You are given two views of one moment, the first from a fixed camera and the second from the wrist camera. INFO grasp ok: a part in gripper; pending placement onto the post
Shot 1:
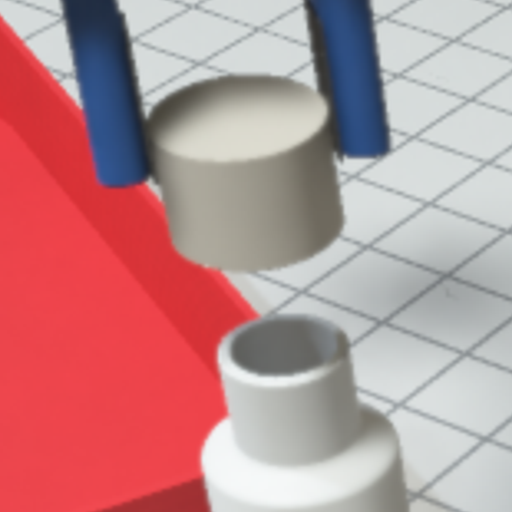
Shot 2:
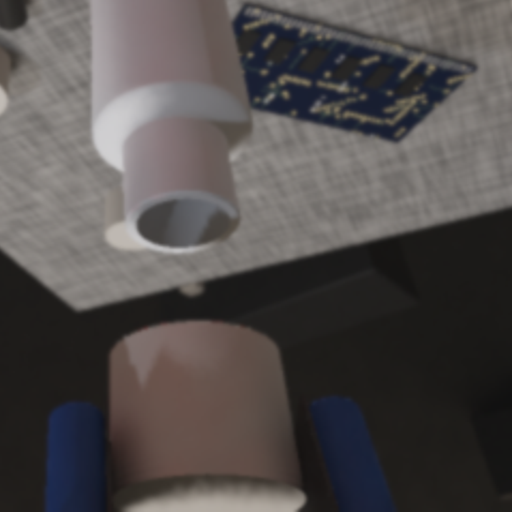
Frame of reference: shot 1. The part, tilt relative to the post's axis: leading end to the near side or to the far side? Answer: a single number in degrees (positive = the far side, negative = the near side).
0
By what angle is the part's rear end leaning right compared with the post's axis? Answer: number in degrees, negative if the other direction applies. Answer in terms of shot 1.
-1
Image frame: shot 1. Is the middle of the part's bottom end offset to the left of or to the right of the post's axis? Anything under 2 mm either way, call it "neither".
neither
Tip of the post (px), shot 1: (283, 347)
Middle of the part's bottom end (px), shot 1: (258, 227)
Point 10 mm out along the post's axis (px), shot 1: (273, 290)
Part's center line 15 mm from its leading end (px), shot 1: (240, 134)
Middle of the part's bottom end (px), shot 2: (193, 357)
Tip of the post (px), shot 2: (182, 224)
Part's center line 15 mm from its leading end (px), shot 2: (204, 476)
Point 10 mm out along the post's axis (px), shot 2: (189, 281)
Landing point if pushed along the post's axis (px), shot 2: (179, 226)
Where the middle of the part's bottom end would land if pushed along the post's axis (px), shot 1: (279, 350)
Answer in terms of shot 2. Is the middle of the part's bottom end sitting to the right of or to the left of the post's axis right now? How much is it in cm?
Left, 0.07 cm
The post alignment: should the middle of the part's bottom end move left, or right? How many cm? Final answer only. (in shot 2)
Right, 0.07 cm
